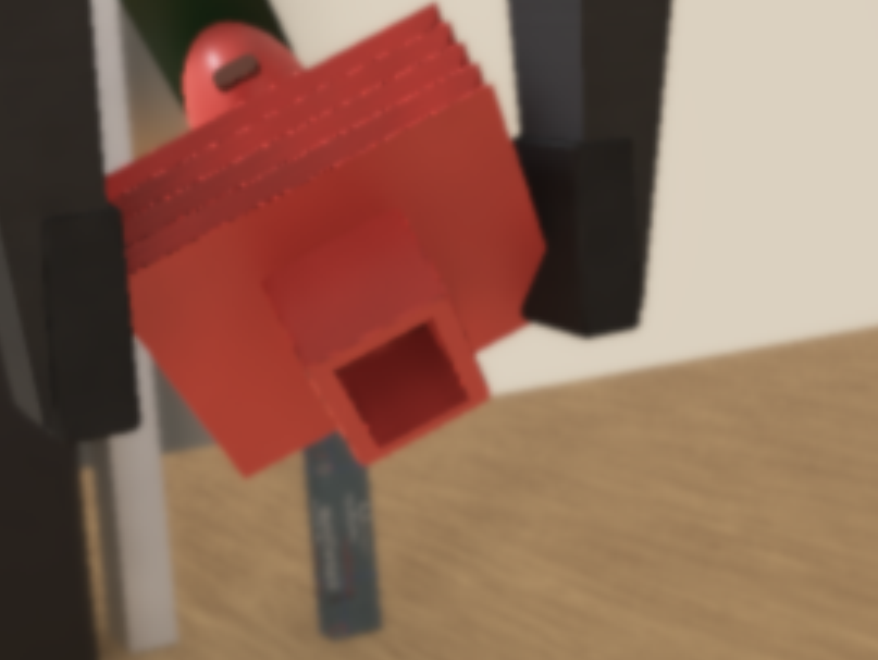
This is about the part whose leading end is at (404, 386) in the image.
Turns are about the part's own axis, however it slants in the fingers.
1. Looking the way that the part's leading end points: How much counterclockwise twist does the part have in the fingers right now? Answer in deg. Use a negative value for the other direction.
-30
